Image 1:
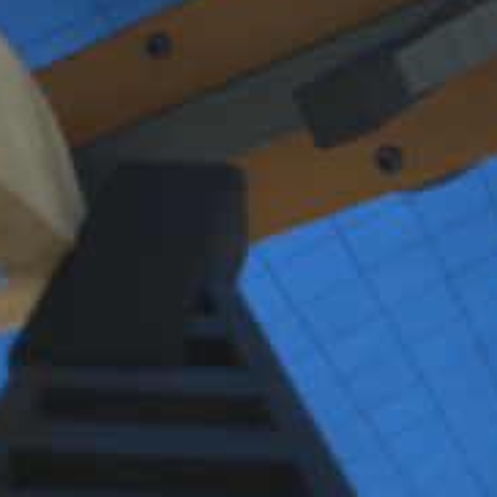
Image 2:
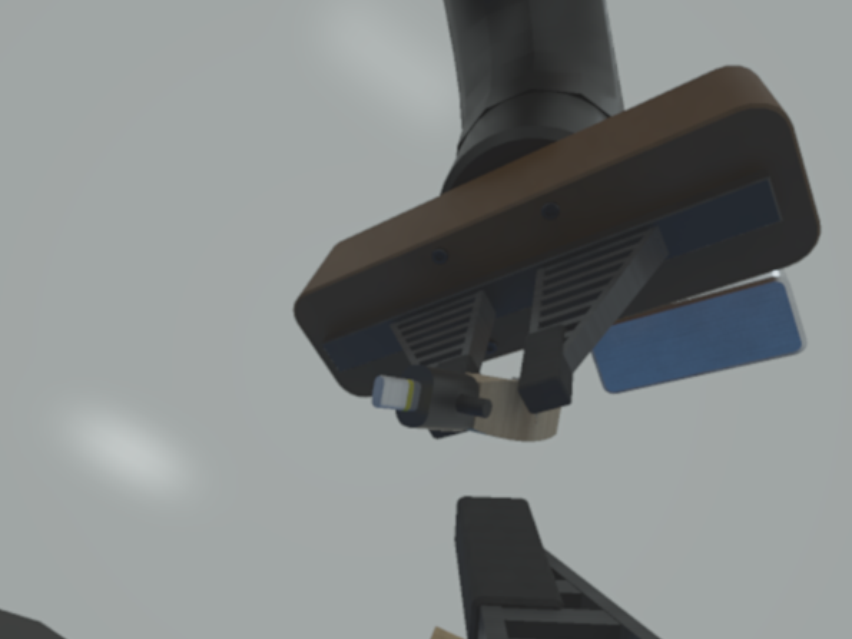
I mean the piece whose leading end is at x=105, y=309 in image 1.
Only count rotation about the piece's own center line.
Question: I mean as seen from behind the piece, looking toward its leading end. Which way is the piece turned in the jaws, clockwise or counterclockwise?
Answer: counterclockwise

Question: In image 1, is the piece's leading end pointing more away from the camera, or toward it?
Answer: away
